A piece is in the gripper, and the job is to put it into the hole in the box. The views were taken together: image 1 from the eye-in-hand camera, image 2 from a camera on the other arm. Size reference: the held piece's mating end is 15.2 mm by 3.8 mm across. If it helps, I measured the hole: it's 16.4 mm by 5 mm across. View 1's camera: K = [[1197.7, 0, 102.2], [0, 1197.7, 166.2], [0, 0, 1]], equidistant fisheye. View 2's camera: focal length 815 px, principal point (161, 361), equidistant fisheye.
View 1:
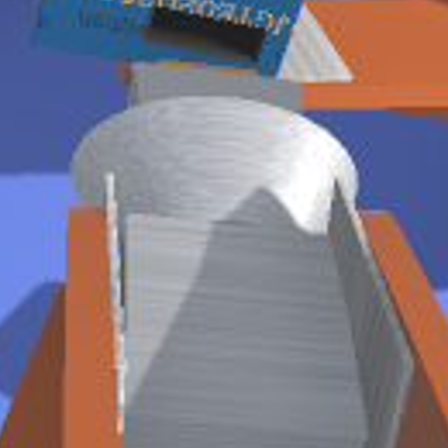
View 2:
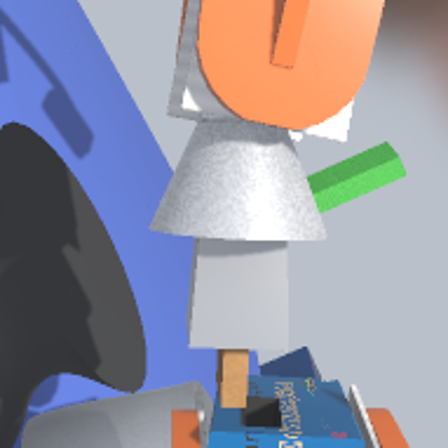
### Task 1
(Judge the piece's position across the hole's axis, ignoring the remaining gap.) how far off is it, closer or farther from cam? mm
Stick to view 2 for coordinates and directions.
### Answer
closer, 1.5 mm
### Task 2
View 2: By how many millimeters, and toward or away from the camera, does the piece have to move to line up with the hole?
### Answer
1.5 mm away from the camera.
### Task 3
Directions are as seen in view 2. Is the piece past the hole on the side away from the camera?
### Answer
No
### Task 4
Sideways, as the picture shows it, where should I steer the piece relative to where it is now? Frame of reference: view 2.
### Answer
Further right
